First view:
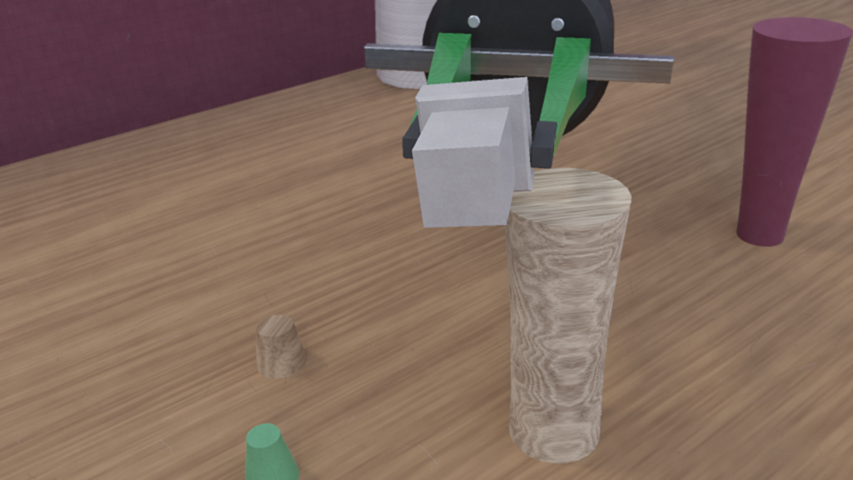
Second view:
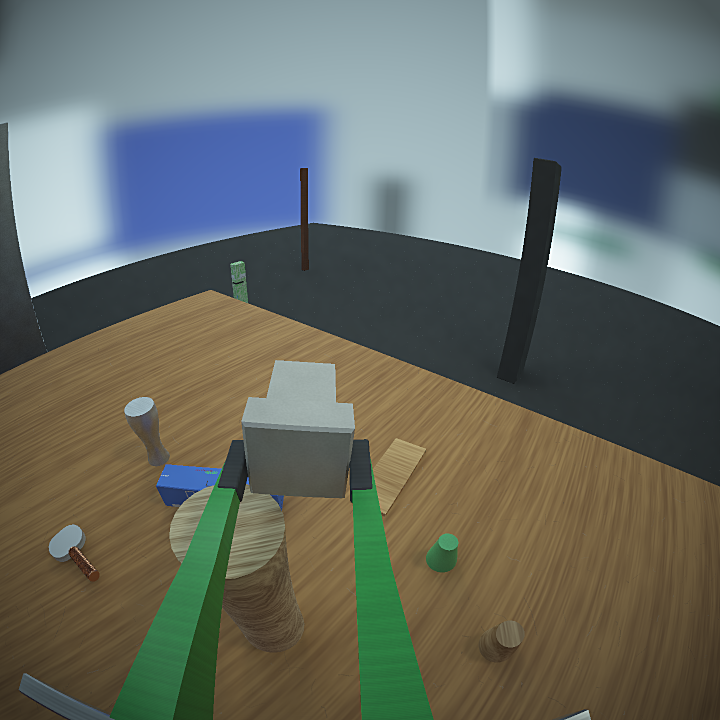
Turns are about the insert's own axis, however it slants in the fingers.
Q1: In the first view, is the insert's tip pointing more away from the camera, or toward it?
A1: Toward

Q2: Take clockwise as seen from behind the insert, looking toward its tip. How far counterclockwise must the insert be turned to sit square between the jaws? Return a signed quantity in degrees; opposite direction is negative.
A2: 7

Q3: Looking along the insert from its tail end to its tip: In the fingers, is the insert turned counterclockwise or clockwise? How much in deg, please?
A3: 7° clockwise

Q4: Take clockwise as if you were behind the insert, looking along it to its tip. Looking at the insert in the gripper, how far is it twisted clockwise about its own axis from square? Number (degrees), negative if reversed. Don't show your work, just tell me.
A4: 7
